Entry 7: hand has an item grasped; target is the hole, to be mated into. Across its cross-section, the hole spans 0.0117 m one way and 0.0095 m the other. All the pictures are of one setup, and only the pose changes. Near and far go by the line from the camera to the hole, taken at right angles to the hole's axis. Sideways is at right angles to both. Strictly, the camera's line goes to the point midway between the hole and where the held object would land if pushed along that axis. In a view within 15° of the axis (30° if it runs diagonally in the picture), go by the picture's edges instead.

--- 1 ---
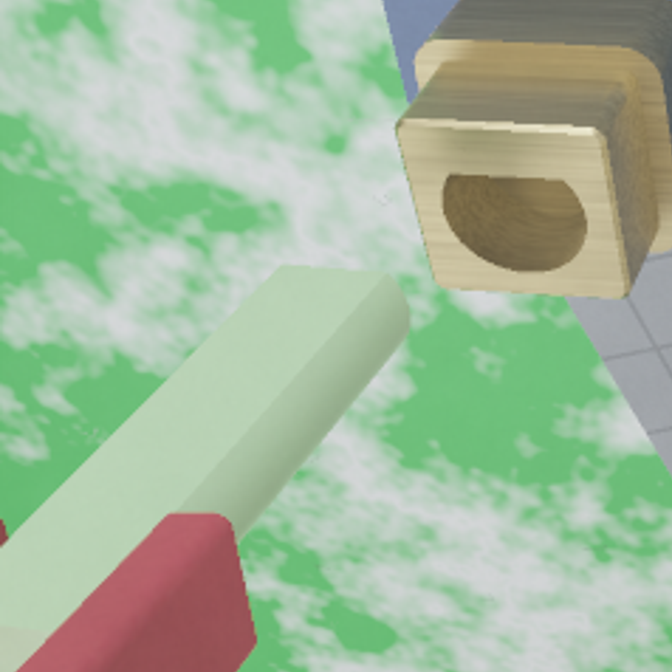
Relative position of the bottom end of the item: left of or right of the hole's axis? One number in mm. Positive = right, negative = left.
-7

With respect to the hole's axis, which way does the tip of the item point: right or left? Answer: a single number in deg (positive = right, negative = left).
6

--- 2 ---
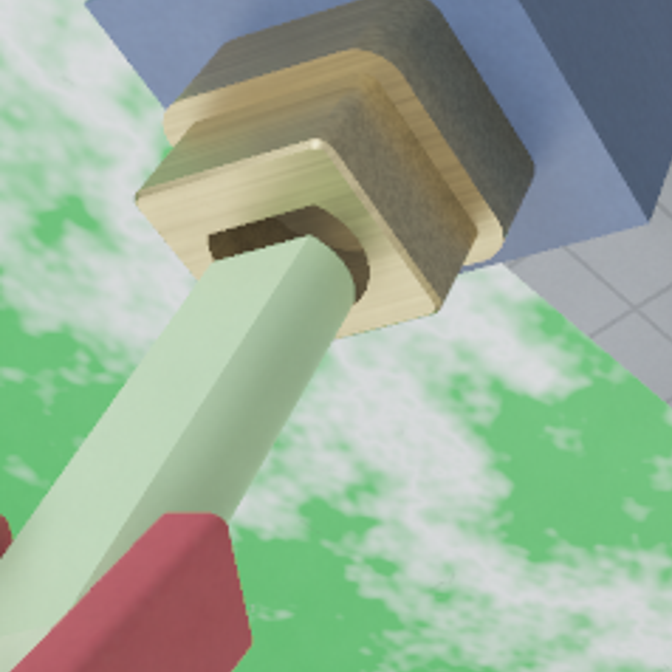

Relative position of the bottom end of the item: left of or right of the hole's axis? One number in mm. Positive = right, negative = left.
0

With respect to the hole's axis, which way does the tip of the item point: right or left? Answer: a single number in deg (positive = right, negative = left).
0

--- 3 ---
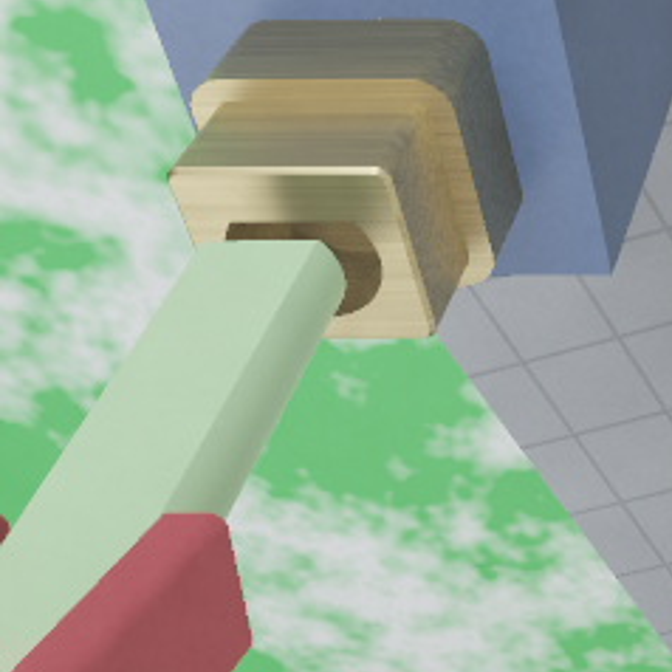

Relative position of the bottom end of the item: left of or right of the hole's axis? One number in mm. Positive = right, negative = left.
-1

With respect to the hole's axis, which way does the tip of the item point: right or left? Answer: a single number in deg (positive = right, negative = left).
-1

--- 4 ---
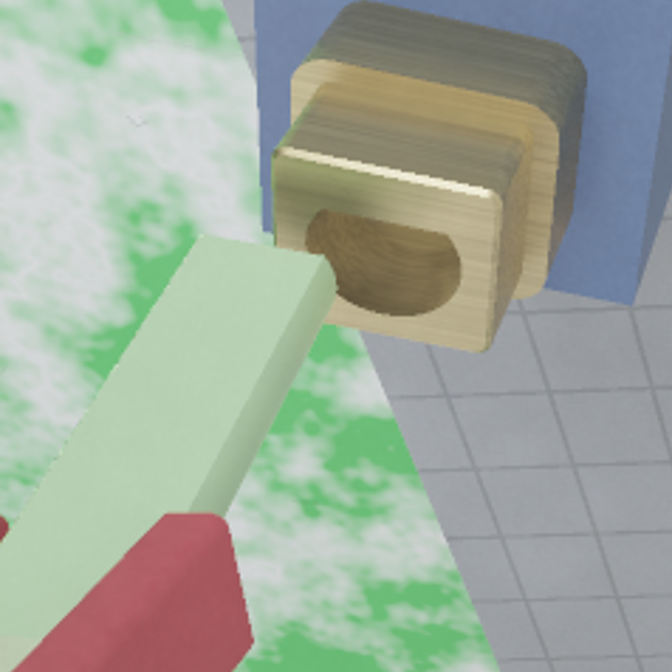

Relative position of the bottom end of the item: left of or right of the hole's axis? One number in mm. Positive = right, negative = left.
-7

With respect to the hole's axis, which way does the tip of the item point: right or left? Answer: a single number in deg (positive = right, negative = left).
-2

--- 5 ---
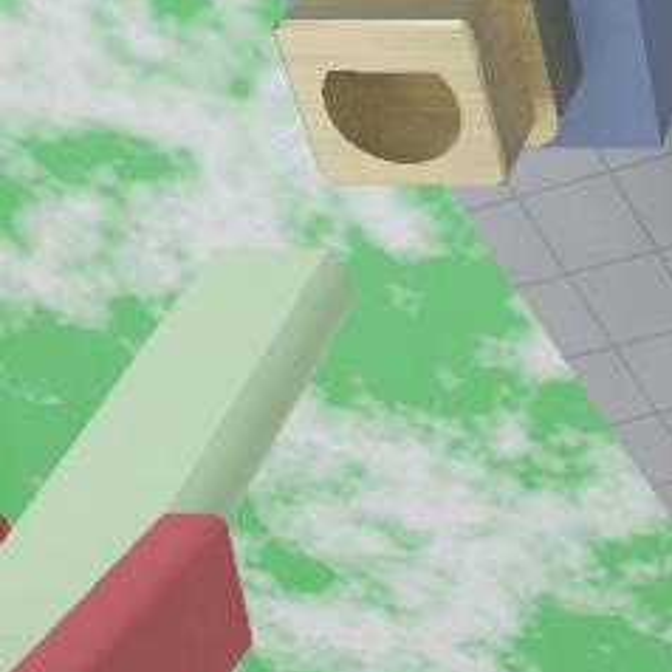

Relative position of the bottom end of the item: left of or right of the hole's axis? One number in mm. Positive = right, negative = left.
0

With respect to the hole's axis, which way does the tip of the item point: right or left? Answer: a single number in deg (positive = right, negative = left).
0

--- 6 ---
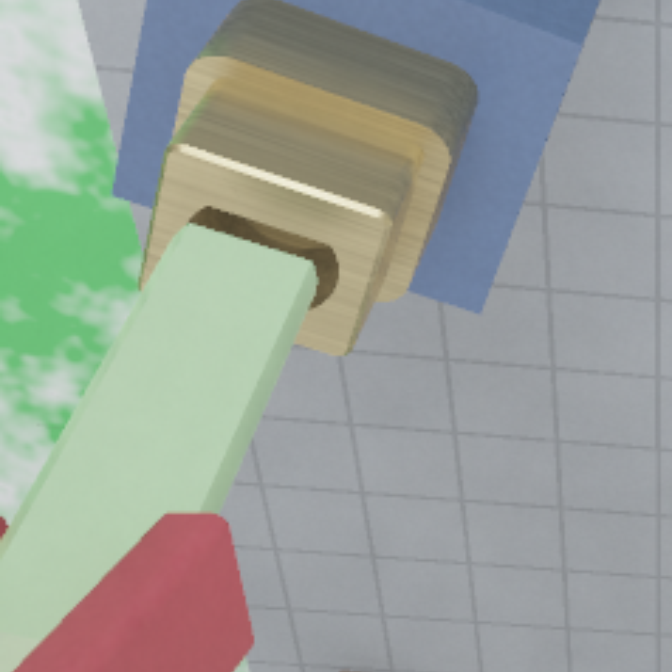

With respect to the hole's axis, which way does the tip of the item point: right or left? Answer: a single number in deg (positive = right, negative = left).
-3

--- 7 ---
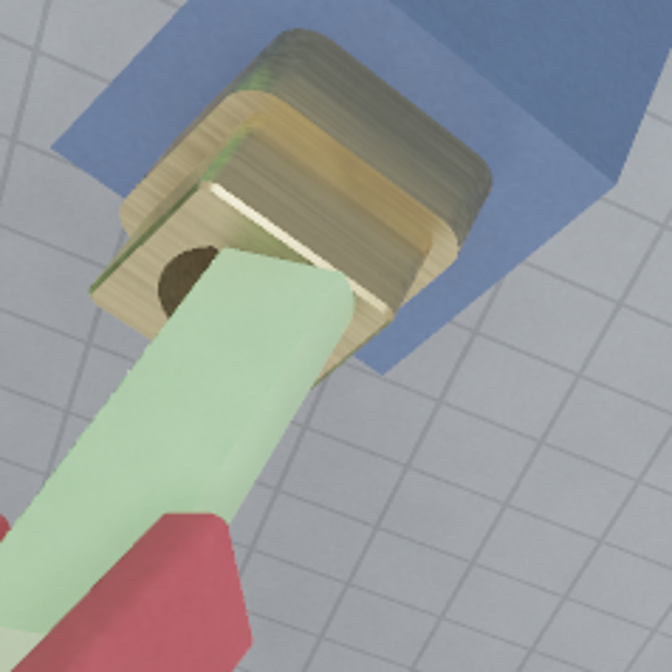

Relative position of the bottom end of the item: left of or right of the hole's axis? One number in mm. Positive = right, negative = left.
2

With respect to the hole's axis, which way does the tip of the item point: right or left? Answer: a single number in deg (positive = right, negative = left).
1

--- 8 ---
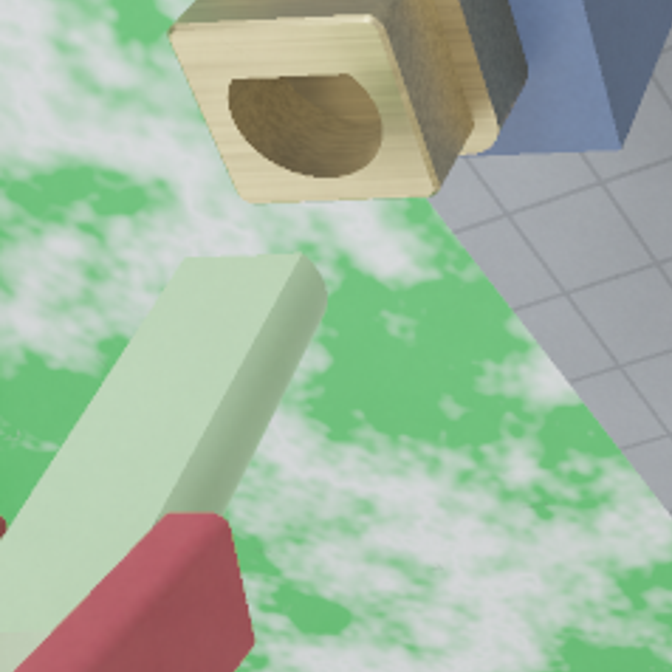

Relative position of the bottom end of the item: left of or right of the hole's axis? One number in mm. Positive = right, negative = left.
4

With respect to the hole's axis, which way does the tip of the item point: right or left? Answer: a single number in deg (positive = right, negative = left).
-2
